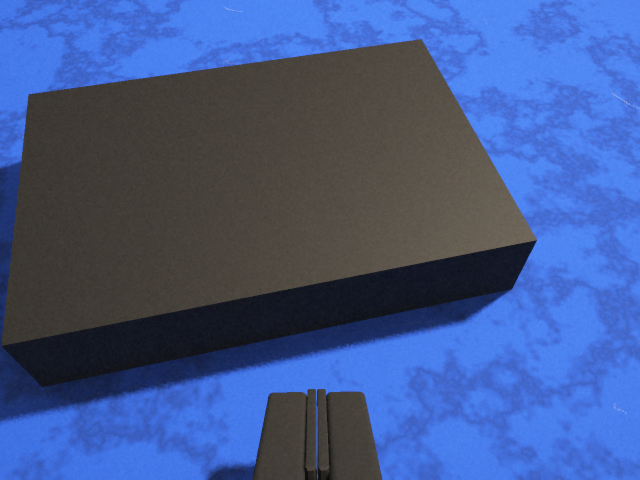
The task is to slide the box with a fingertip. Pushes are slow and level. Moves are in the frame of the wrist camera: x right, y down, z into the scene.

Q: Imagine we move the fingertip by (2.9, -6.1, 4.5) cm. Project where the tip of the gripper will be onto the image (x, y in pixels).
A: (417, 166)

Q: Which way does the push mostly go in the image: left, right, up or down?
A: up

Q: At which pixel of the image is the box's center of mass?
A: (259, 187)

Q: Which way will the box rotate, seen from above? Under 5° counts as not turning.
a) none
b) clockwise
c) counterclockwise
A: c

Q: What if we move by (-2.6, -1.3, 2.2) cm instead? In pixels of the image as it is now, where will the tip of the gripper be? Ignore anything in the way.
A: (214, 346)
